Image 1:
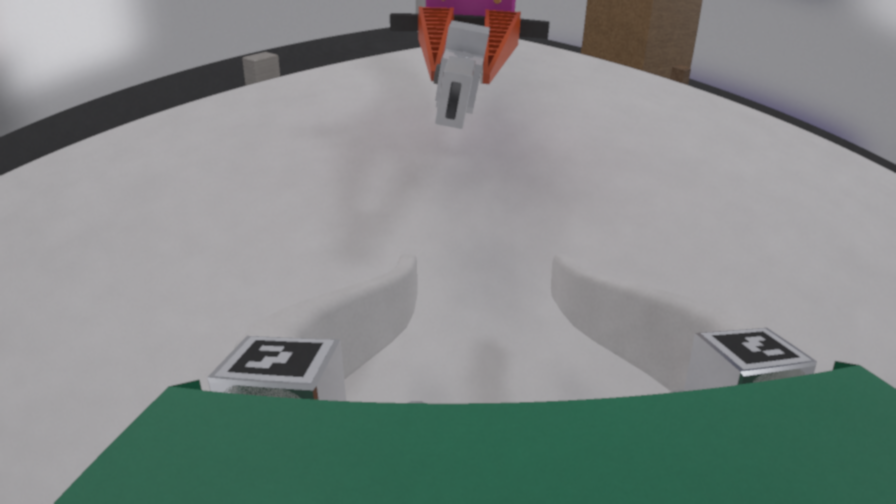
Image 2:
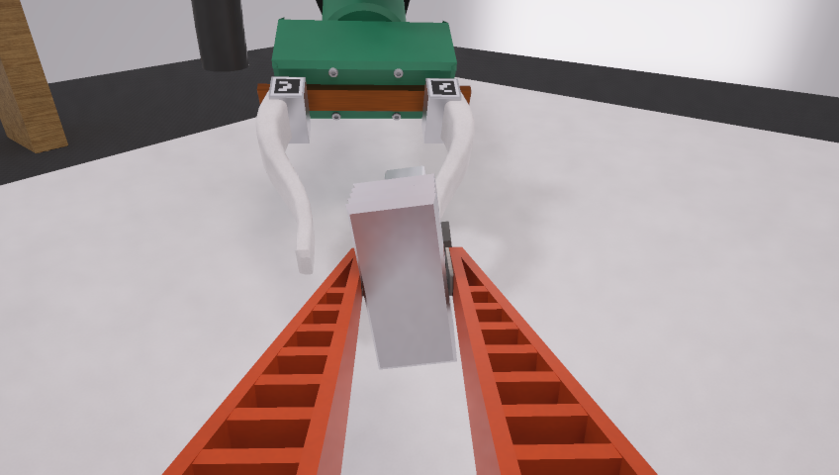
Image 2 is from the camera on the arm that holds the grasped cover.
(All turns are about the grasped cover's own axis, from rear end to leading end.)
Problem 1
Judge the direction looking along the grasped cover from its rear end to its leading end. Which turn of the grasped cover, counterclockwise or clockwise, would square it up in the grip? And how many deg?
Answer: Clockwise, 8°

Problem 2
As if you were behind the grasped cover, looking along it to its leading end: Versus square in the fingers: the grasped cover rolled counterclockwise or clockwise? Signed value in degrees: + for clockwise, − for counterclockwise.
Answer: -8

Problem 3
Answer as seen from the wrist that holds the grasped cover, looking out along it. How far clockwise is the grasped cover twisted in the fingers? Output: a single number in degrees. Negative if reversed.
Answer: -8

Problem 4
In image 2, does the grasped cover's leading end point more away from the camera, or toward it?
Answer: Away
